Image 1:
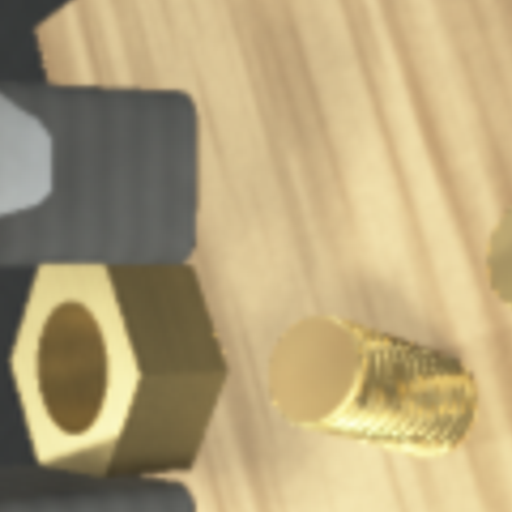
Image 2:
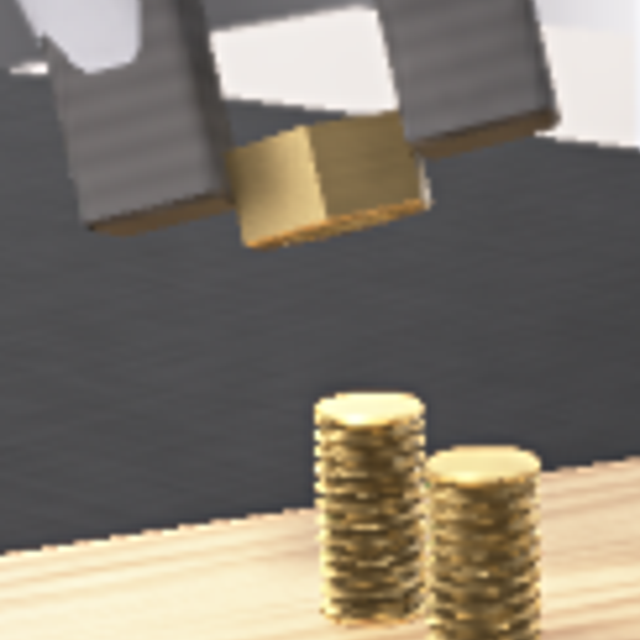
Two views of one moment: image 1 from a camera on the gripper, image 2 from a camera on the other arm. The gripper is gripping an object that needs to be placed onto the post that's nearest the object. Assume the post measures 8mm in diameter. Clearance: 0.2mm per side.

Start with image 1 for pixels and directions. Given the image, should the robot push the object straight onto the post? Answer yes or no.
No. Swing the object's back end 14 degrees up in the image and 12 degrees closer to the camera, pivoting on its leading end. Move the object 2.3 mm up in the image and 2.4 mm closer to the camera. Then guide it straight on.

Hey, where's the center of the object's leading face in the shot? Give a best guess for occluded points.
(161, 364)

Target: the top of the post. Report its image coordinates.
(312, 370)

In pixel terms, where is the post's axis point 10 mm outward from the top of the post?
(220, 343)

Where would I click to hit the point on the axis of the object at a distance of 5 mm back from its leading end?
(95, 367)

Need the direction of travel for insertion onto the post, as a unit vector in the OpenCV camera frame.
[0.70, 0.16, 0.69]

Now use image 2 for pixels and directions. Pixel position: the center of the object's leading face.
(339, 228)

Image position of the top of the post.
(369, 405)

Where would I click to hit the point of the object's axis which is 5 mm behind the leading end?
(324, 158)

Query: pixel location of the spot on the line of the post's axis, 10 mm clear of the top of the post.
(365, 266)

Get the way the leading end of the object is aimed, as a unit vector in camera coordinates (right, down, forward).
[0.23, 0.97, 0.04]

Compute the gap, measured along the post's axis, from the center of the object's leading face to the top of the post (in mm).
12.2

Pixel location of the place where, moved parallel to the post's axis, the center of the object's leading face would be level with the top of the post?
(344, 396)

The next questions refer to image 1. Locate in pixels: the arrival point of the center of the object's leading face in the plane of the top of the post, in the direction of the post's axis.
(275, 395)

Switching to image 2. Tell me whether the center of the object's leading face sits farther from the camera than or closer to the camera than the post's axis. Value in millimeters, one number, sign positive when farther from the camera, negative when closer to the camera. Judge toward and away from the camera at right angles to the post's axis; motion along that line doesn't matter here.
2.9

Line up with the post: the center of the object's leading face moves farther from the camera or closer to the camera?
closer
